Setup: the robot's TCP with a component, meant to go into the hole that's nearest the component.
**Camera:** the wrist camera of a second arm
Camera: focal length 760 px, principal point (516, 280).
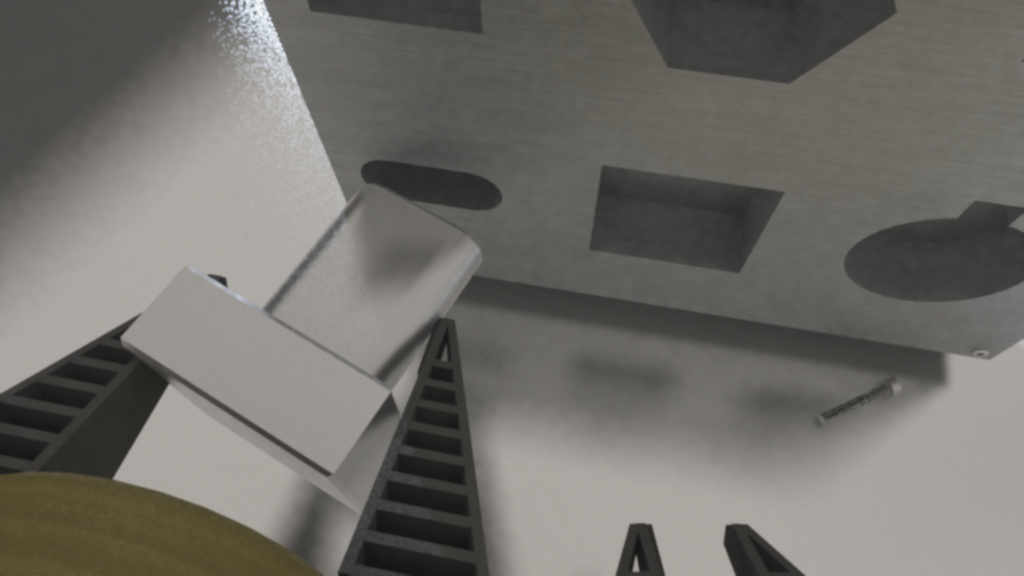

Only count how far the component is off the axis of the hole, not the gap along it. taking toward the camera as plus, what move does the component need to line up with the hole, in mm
-3 mm
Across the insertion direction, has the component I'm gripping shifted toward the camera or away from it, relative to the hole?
It has shifted toward the camera.
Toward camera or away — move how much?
3 mm away from the camera.
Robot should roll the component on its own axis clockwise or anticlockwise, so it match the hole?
anticlockwise
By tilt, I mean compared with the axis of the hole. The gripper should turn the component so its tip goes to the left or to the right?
So the tip goes to the left.
